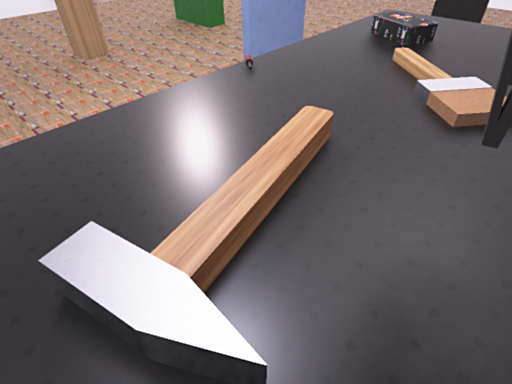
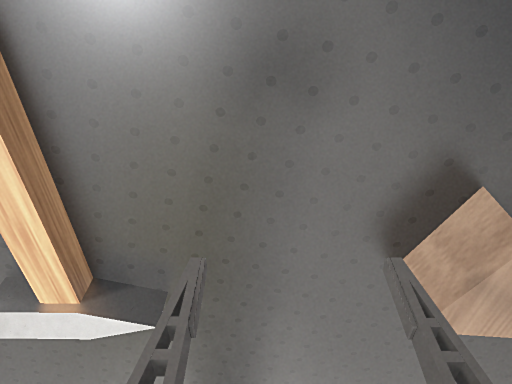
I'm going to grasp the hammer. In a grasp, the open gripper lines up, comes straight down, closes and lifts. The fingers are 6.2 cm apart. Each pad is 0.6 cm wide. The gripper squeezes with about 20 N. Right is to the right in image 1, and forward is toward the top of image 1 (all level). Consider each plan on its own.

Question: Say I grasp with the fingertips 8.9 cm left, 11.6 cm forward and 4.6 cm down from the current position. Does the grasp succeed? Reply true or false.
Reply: false

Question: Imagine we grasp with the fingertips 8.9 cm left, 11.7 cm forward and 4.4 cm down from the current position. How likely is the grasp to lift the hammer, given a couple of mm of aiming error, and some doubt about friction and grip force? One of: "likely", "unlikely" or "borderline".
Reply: unlikely

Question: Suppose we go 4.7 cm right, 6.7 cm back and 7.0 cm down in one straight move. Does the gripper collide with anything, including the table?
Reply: Yes.
